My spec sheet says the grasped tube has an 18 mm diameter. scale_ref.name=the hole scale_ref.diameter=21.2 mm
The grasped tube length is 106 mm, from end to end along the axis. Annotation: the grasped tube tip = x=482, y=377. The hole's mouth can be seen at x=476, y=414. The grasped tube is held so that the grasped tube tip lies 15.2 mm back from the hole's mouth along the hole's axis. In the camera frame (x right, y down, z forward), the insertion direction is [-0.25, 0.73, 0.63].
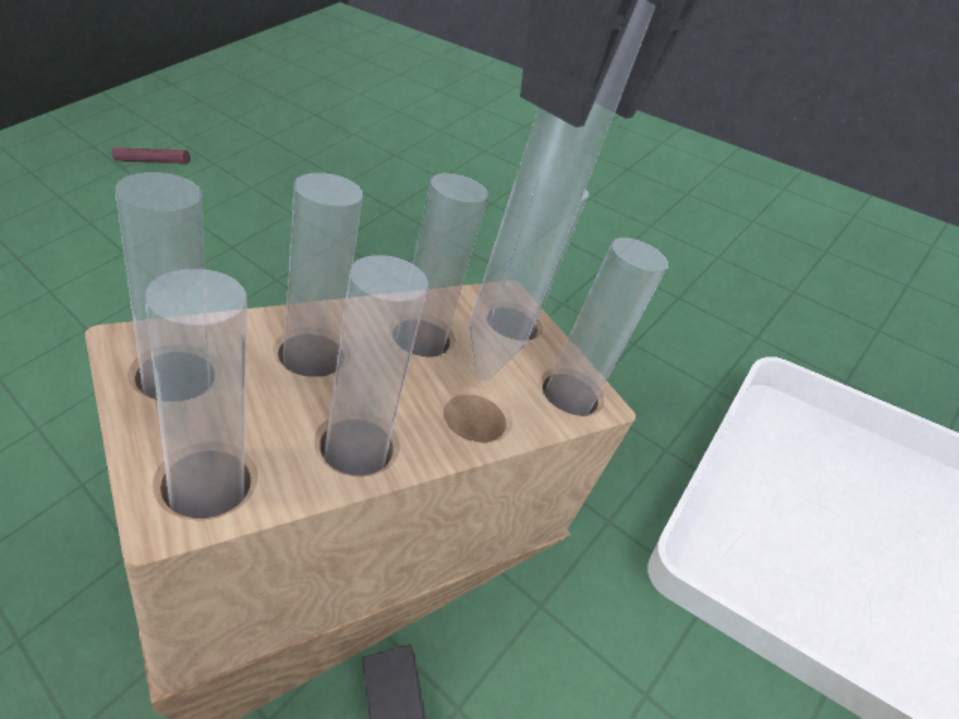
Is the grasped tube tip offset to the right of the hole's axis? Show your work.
Tip at x=482, y=377, hole at x=476, y=414
Gap along the axis ≈ 15.2 mm
Pushed straight in, it lands at x=470, y=410
Its miss has a component of 6.7 px to the left
Scale that way ≈ 3.08 px/mm
Offset = 6.7 / 3.08 = 2.2 mm
=> No

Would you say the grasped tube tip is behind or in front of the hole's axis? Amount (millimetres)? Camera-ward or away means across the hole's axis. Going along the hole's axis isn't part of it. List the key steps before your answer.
Tip at x=482, y=377, hole at x=476, y=414
Gap along the axis ≈ 15.2 mm
Pushed straight in, it lands at x=470, y=410
Its miss has a component of 1.2 px away from the viewer
Scale that way ≈ 2.13 px/mm
Offset = 1.2 / 2.13 = 0.6 mm
=> 0.6 mm behind

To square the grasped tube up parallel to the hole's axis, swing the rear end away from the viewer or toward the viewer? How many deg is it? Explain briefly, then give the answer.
Tip at x=482, y=377
50 mm back along its center line: x=535, y=226
If it were straight, that would be at x=531, y=237
The difference has a component of 14.2 px away from the viewer
At about 1.71 px/mm, that's 14.2 / 1.71 = 8.3 mm
Its rear end leans asin(8.3 / 50) = 10° that way, so its tip points toward the viewer
=> 10° toward
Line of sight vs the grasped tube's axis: 59°
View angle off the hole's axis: 46°
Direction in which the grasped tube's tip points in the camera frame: [-0.28, 0.82, 0.49]
